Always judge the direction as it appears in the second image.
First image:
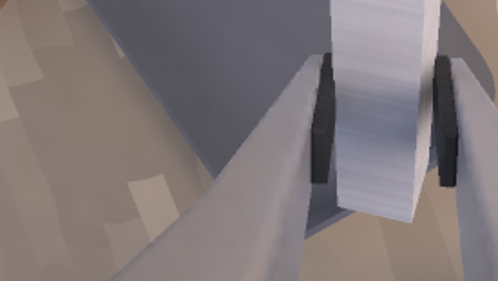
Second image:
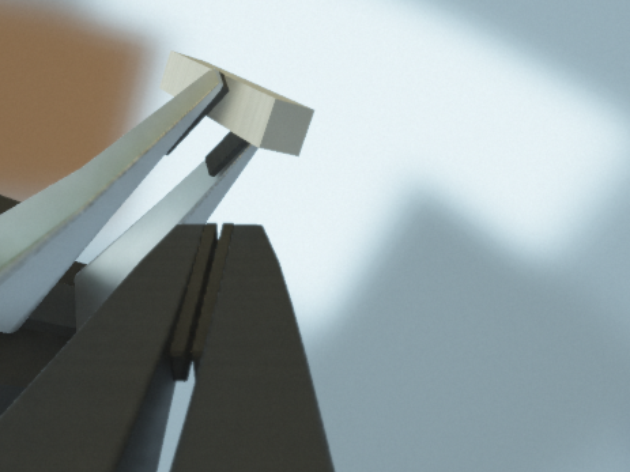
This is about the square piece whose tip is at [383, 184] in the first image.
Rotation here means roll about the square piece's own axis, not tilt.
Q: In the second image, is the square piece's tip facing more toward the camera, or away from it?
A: Toward
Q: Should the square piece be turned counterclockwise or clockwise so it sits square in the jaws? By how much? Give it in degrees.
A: Clockwise, 13 deg
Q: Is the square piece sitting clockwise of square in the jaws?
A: No
